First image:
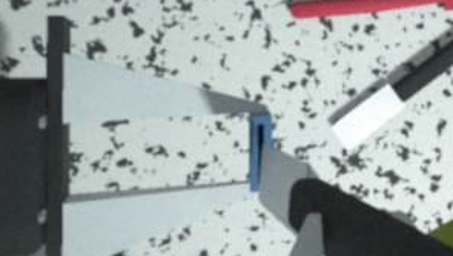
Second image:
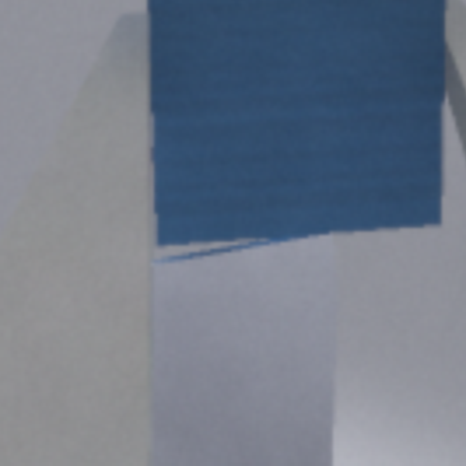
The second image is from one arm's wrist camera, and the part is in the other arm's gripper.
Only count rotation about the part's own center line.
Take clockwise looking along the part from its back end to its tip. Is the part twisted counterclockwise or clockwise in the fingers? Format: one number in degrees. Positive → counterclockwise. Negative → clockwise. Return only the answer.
-6

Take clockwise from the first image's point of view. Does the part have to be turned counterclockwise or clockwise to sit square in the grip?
Counterclockwise

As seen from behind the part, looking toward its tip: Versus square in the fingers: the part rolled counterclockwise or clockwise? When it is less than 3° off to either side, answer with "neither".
Clockwise

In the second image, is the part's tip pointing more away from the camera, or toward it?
Toward

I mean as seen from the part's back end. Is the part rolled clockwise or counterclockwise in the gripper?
Clockwise
